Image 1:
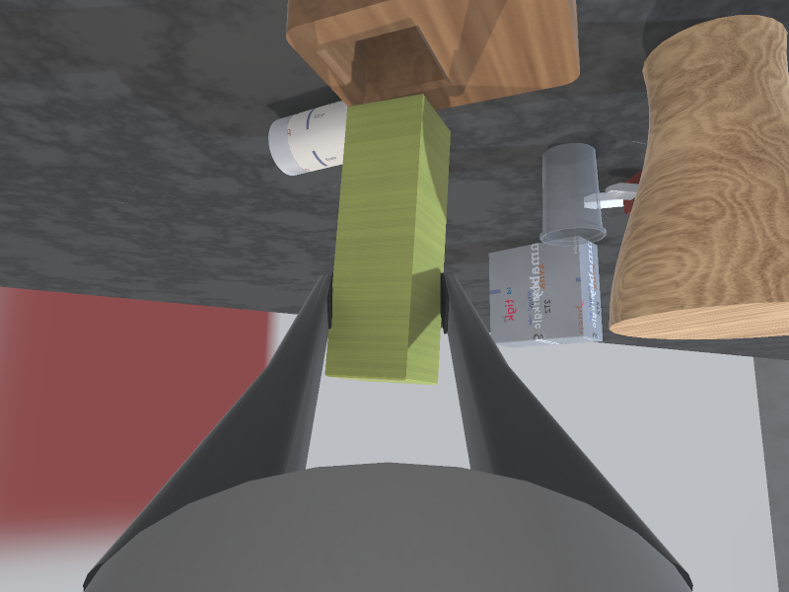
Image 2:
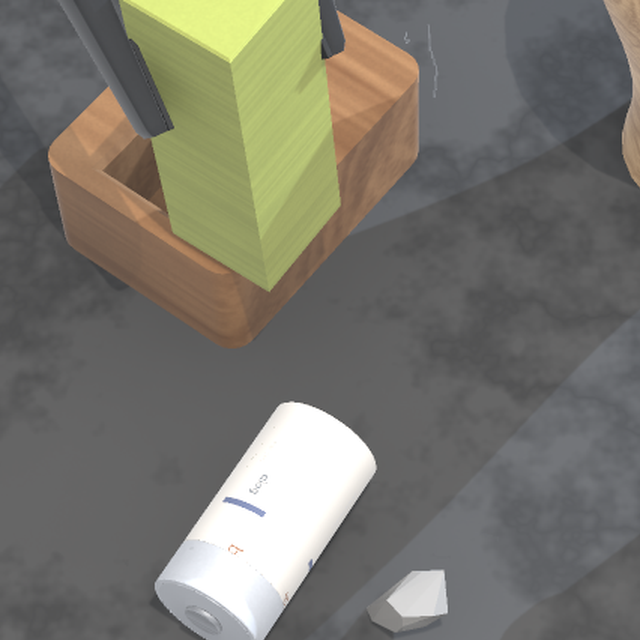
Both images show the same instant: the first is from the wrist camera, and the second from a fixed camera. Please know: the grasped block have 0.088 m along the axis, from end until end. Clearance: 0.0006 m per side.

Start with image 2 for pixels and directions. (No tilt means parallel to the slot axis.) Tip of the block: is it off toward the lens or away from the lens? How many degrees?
Away from the lens, 2°
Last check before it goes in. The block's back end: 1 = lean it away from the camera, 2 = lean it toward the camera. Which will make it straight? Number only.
1
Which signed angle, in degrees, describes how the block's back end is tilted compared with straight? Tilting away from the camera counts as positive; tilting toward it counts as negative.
-2°
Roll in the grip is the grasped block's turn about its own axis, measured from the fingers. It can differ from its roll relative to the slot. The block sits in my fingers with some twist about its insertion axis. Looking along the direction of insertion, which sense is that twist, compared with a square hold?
Counterclockwise
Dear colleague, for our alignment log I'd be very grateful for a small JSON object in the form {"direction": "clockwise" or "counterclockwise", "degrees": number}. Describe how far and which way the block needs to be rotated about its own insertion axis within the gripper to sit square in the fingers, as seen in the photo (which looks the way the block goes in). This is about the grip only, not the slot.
{"direction": "clockwise", "degrees": 25}
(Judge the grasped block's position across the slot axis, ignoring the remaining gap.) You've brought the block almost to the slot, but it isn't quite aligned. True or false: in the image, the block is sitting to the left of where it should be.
False
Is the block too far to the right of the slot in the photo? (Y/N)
Y
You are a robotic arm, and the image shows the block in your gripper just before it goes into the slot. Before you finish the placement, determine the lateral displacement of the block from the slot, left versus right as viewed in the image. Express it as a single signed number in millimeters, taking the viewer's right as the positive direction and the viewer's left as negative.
+13.7 mm
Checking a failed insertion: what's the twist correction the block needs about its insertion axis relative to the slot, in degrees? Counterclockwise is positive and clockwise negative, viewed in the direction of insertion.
-2°
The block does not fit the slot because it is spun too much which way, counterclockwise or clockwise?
counterclockwise
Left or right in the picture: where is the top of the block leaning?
Left
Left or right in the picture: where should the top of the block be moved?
Right
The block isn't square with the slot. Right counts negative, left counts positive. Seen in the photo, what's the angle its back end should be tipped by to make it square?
-2°
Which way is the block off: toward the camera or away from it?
Toward the camera, 20.9 mm.
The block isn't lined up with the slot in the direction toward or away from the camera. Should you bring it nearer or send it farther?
Farther
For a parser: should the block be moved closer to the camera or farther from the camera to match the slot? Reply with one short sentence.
It should be moved farther from the camera.
